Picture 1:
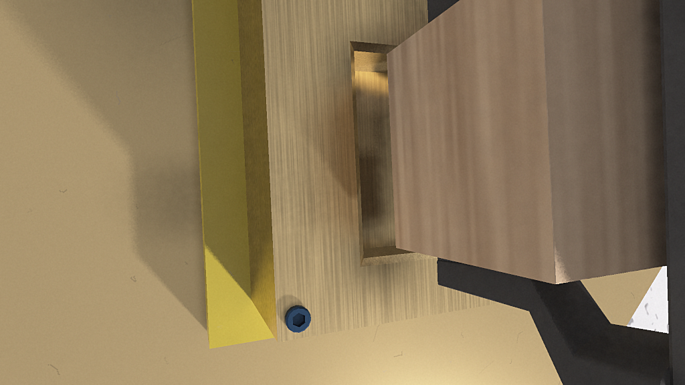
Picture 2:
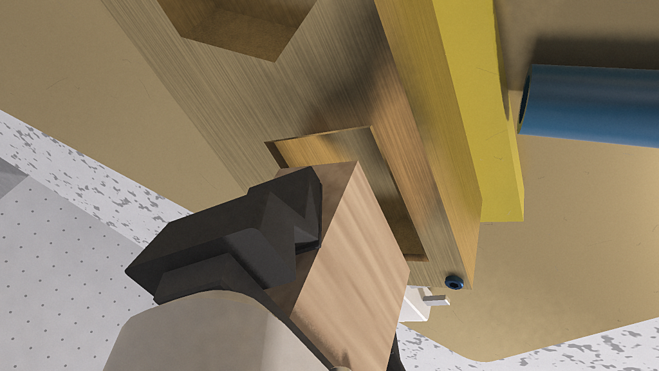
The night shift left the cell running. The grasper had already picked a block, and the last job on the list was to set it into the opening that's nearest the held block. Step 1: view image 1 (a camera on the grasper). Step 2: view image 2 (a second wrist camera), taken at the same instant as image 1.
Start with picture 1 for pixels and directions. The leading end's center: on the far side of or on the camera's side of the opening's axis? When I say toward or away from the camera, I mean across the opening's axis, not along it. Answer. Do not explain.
Far side
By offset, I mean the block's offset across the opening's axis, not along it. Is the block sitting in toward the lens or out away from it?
out
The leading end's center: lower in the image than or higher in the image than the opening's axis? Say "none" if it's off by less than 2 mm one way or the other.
none
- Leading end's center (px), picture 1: [435, 150]
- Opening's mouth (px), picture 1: [416, 153]
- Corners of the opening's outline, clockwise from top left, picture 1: [356, 48], [460, 57], [469, 247], [366, 259]
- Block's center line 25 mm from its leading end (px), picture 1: [498, 137]
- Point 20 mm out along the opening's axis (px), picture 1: [457, 144]
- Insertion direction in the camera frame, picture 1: [-0.35, 0.02, 0.94]
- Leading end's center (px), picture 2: [348, 222]
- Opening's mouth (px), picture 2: [351, 205]
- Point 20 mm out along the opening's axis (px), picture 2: [333, 251]
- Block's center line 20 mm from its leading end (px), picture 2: [329, 271]
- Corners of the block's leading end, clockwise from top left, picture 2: [279, 168], [358, 160], [410, 270], [342, 266]
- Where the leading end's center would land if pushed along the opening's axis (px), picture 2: [355, 205]
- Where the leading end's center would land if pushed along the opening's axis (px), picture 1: [420, 153]
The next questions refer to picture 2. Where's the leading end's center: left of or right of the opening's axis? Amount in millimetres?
Right, 1.3 mm
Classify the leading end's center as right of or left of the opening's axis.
Right
